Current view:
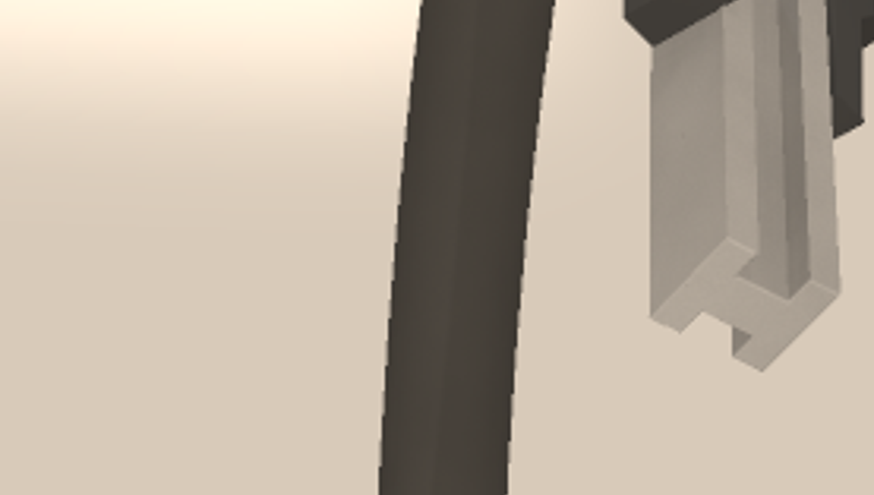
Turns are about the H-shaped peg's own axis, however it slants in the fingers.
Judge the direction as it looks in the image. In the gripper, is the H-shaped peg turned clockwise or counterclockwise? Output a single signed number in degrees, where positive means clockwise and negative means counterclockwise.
-18.5
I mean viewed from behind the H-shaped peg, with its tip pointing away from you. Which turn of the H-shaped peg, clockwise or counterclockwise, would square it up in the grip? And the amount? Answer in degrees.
Counterclockwise, 18.5 degrees
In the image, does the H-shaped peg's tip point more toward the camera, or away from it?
Toward
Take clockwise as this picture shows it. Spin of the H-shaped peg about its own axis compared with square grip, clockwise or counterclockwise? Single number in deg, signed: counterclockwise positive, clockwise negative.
+18.5
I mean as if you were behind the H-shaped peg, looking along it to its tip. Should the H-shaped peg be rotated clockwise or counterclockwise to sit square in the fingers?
Counterclockwise
